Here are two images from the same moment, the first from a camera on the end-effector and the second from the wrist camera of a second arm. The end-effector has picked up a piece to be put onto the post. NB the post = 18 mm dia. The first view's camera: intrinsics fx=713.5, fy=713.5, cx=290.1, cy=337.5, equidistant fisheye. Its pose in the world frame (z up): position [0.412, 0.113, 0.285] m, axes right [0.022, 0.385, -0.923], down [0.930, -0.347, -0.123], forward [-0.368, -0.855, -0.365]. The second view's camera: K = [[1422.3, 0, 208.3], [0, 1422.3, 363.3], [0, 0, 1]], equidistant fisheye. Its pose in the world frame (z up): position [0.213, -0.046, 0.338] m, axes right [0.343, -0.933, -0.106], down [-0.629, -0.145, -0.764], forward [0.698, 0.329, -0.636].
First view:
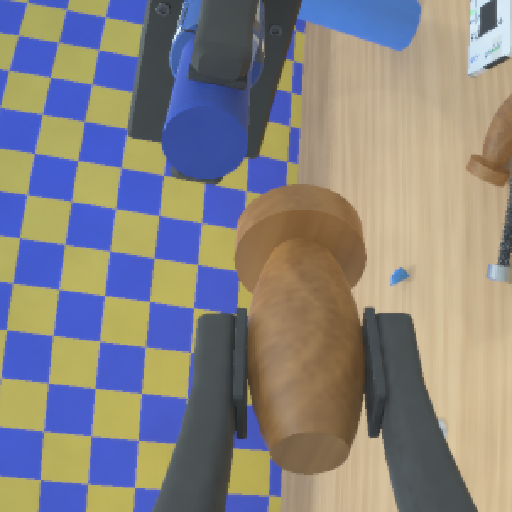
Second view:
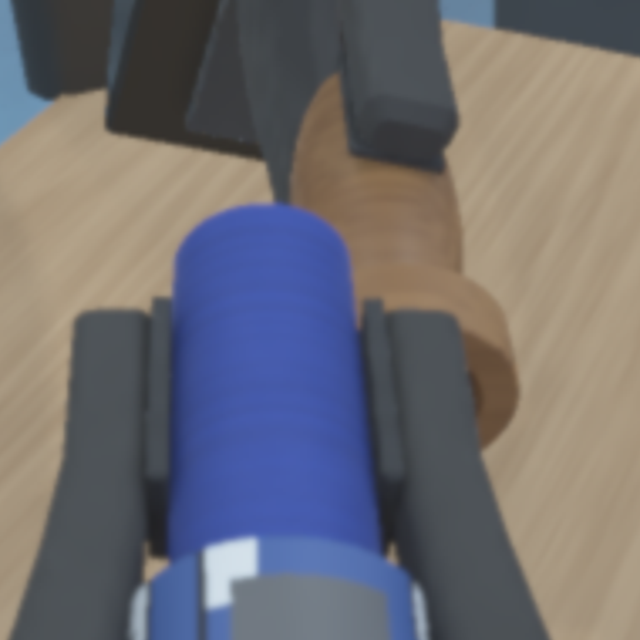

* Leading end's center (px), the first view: (299, 235)
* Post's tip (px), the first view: (204, 144)
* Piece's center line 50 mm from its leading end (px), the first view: (308, 416)
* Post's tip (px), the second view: (261, 270)
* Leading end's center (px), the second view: (400, 406)
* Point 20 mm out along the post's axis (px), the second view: (256, 146)
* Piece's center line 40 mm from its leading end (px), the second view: (371, 182)
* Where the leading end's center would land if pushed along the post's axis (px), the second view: (402, 426)
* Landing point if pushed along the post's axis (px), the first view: (298, 226)

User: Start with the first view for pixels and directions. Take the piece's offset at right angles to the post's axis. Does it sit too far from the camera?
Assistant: Yes.

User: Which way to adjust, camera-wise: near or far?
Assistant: Near.
